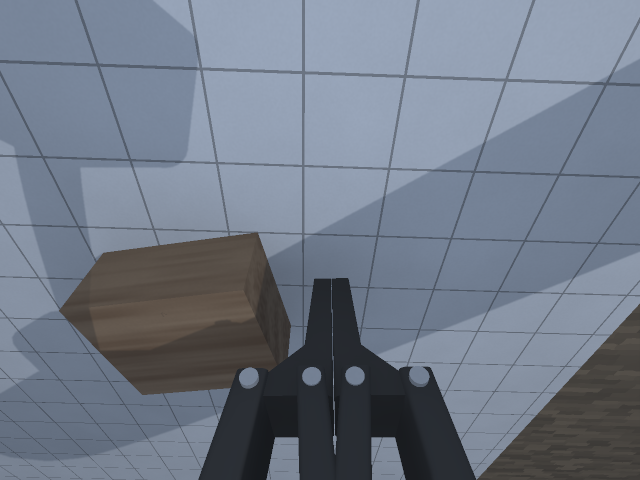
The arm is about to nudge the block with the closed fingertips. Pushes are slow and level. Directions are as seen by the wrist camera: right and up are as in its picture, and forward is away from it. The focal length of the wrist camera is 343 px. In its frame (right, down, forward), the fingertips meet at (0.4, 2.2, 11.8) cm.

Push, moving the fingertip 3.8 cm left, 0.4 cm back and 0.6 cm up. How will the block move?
It slides, and turns counterclockwise by about 15° (seen from above).

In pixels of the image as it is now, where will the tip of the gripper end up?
(218, 286)

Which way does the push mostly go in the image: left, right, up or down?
left

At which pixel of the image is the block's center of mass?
(196, 319)
